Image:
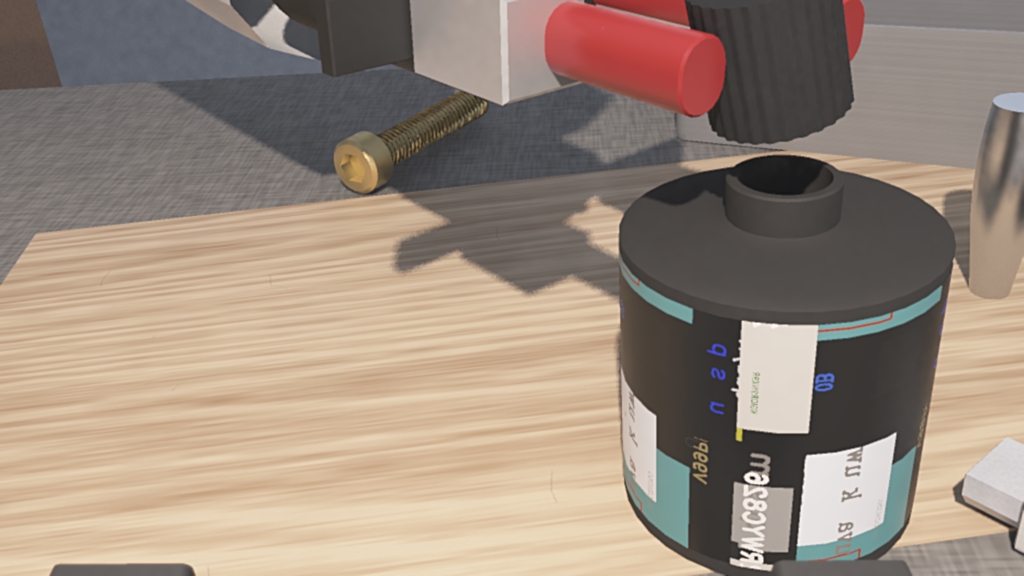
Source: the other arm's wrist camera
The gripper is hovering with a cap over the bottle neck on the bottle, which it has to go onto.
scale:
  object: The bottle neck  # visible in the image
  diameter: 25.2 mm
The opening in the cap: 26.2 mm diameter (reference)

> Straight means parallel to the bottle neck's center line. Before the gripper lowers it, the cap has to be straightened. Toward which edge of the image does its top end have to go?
Right
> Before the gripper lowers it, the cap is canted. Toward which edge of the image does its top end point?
Left
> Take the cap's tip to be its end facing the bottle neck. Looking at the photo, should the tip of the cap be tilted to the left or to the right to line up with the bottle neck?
To the left.
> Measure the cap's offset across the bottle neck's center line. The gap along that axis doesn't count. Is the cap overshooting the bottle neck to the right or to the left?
left
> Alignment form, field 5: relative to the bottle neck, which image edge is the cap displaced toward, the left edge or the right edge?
Left edge
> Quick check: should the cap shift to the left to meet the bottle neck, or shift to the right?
It should shift to the right.
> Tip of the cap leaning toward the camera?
No
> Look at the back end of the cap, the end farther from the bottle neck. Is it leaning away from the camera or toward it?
Toward it
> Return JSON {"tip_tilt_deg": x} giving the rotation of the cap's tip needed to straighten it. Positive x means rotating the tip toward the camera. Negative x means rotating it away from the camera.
{"tip_tilt_deg": 7}
